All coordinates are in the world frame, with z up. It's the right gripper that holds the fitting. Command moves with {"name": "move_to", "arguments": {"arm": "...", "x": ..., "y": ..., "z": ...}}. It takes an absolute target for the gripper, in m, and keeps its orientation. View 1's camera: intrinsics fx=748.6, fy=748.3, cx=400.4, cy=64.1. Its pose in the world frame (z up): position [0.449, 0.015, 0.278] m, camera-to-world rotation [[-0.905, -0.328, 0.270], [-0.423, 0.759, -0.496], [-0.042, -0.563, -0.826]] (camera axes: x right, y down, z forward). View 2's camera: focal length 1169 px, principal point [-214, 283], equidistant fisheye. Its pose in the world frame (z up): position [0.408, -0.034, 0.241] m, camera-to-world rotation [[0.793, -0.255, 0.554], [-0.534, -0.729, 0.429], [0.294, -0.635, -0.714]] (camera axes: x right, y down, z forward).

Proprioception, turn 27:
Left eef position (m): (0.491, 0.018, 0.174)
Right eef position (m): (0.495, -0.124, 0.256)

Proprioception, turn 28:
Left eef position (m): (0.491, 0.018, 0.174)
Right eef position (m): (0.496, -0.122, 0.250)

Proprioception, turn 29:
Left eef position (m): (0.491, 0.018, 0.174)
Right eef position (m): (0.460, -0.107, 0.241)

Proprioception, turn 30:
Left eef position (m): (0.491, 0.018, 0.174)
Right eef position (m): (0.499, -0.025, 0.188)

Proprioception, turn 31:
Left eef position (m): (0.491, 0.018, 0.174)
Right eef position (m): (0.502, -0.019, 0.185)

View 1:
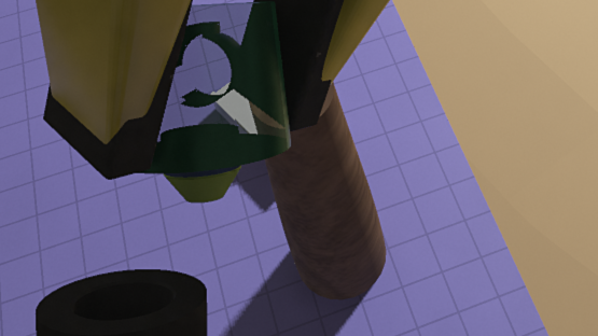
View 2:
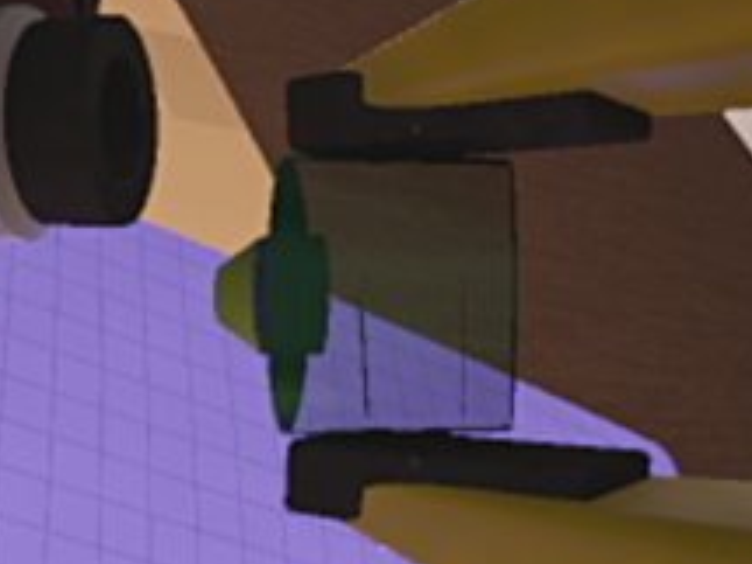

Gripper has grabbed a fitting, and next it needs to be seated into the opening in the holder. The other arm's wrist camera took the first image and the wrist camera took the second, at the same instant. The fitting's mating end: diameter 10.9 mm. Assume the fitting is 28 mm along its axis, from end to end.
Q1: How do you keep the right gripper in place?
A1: {"name": "move_to", "arguments": {"arm": "right", "x": 0.502, "y": -0.019, "z": 0.185}}
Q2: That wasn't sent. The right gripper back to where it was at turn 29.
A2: {"name": "move_to", "arguments": {"arm": "right", "x": 0.460, "y": -0.107, "z": 0.241}}
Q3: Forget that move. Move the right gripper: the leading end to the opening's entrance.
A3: {"name": "move_to", "arguments": {"arm": "right", "x": 0.501, "y": -0.002, "z": 0.191}}
